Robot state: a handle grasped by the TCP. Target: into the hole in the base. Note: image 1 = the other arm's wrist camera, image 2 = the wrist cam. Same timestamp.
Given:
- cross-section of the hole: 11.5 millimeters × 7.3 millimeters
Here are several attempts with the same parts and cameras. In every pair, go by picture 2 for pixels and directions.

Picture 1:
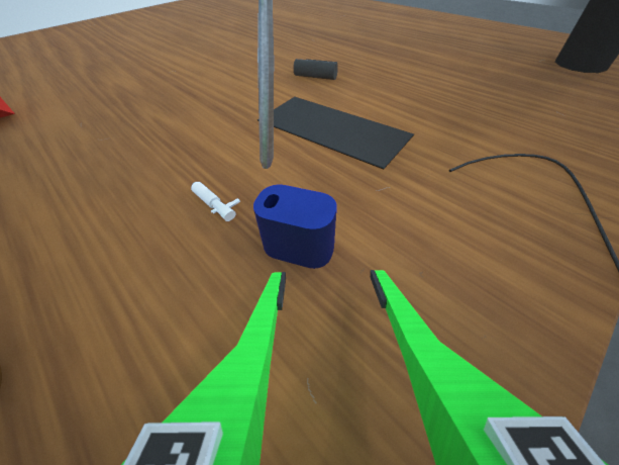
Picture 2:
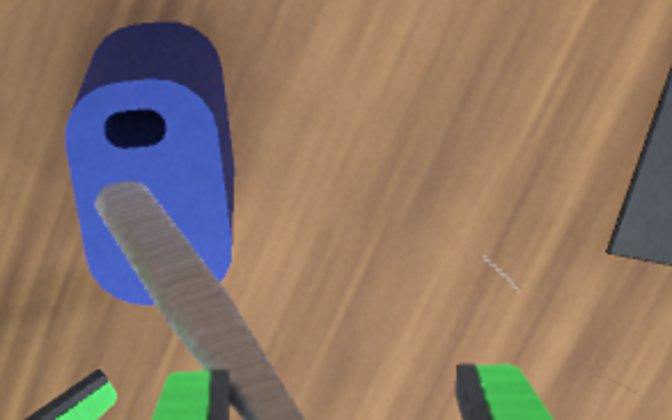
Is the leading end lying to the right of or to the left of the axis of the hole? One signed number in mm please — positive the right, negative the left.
-0.5
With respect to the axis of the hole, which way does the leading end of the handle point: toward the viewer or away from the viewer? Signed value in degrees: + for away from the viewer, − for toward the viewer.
8
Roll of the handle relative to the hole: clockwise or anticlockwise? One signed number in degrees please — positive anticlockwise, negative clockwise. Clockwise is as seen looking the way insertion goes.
2
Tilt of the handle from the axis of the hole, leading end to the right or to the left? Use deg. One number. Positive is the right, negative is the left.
-18

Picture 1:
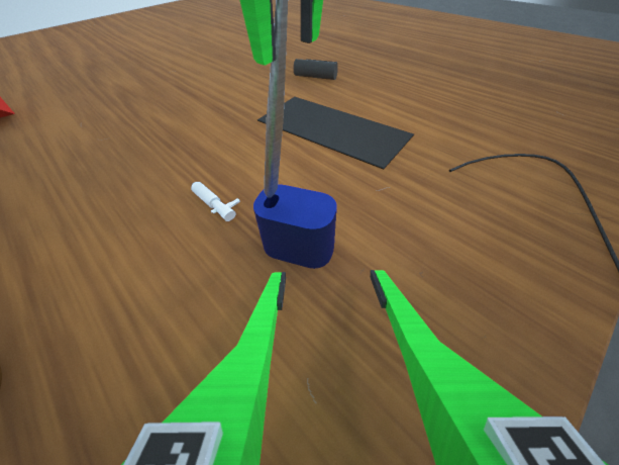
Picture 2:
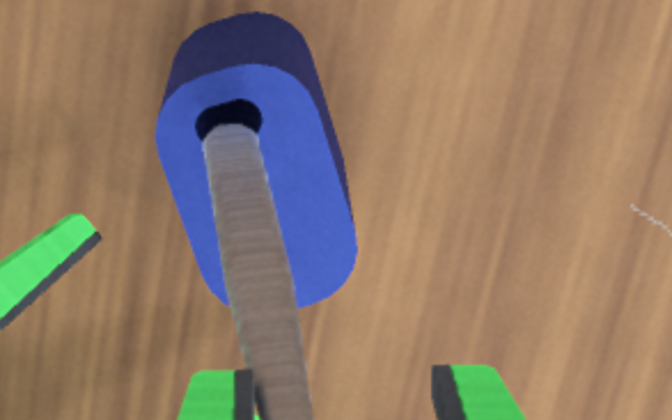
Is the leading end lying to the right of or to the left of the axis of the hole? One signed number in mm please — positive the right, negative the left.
0.1
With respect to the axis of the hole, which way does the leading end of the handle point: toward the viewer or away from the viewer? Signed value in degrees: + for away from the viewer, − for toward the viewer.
-7
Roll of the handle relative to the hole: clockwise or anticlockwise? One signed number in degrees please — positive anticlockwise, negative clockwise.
-13
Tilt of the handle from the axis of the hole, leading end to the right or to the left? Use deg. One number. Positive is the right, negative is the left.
-8

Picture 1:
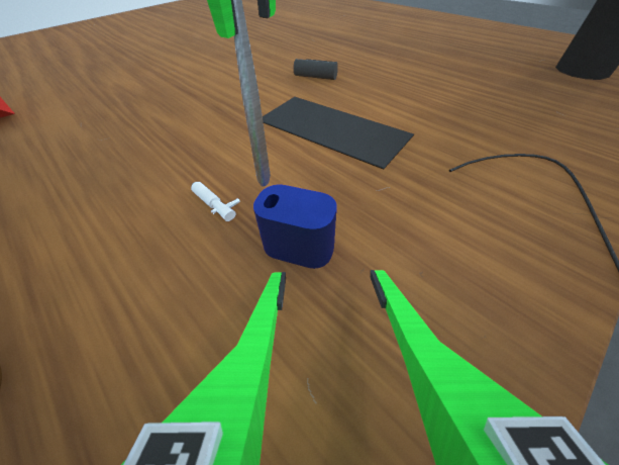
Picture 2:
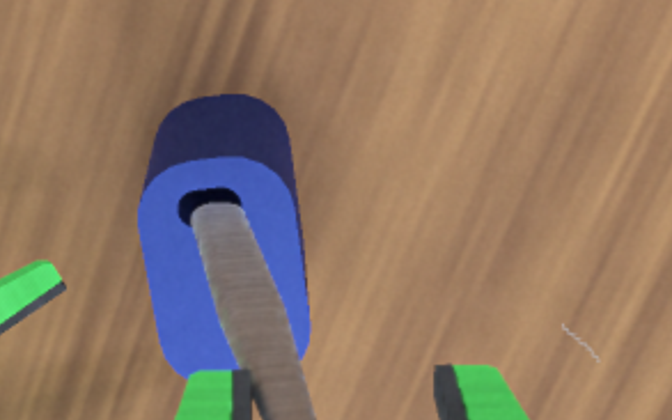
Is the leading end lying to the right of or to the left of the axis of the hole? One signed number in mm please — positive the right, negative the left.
1.1
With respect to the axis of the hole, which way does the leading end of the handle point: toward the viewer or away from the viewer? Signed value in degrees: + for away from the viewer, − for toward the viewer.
5
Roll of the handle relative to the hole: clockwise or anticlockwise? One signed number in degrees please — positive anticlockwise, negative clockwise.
-6
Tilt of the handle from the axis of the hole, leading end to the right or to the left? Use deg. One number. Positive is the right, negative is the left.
-8
